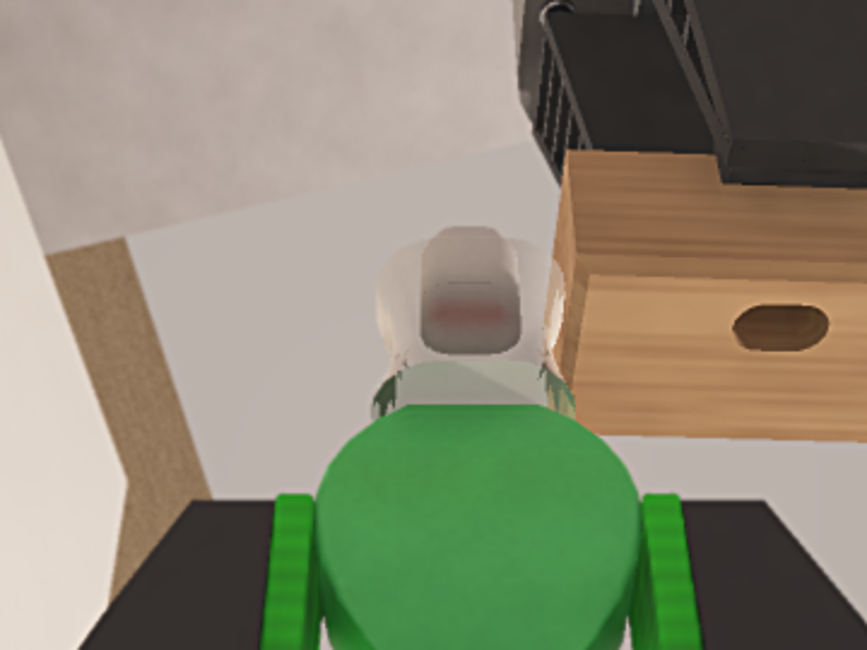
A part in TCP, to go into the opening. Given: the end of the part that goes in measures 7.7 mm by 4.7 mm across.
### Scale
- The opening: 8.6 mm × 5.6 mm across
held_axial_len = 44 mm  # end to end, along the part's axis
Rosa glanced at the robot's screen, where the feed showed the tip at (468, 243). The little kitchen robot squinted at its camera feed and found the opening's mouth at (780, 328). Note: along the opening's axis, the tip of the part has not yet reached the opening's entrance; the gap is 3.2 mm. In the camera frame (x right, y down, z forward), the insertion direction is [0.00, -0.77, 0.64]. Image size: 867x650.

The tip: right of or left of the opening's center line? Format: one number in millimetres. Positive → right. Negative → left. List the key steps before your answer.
Tip at (468, 243), opening at (780, 328)
Gap along the axis ≈ 3.2 mm
Pushed straight in, it lands at (468, 218)
Its miss has a component of 294.6 px left
Scale that way ≈ 11.84 px/mm
Offset = 294.6 / 11.84 = 24.9 mm
So: -24.9
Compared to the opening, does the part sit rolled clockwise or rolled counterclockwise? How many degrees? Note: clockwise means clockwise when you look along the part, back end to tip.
Counterclockwise, 3 degrees
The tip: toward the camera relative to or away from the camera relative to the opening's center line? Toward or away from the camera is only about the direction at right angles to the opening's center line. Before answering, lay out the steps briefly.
Tip at (468, 243), opening at (780, 328)
Gap along the axis ≈ 3.2 mm
Pushed straight in, it lands at (468, 218)
Its miss has a component of 157.0 px toward the camera
Scale that way ≈ 8.9 px/mm
Offset = 157.0 / 8.9 = 17.6 mm
So: Toward
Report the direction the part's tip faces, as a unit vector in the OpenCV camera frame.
[0.00, -0.77, 0.64]
